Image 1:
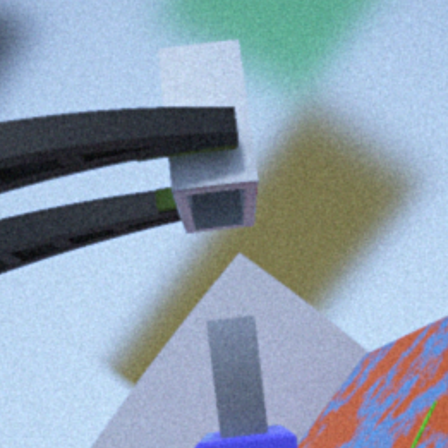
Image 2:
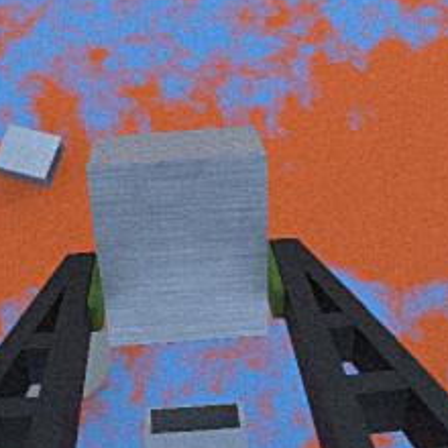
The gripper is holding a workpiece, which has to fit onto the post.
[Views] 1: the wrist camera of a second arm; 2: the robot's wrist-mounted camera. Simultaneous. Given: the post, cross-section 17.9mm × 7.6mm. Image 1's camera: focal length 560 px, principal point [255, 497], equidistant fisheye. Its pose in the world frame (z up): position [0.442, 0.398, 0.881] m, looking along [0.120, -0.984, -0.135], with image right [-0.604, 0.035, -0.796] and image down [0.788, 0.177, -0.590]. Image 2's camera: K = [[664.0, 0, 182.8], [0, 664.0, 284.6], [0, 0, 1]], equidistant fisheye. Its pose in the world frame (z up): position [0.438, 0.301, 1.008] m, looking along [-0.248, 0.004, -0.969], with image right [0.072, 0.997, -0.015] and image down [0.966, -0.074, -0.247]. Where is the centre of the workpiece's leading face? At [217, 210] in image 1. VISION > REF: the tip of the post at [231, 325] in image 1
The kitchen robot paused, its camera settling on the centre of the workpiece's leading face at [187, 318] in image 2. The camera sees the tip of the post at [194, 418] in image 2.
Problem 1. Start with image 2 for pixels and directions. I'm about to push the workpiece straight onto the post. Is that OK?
Yes. It's lined up and straight, so slide it straight on.
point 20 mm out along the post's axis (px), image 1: [218, 216]
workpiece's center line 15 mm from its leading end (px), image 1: [209, 137]
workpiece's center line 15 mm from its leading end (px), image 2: [181, 233]
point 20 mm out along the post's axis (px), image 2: [187, 324]
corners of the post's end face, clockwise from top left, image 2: [144, 408], [242, 401], [247, 428], [143, 436]
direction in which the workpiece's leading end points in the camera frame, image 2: [0.06, 0.87, 0.49]
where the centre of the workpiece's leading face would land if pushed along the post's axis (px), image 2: [194, 418]
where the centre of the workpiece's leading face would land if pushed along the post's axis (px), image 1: [231, 325]
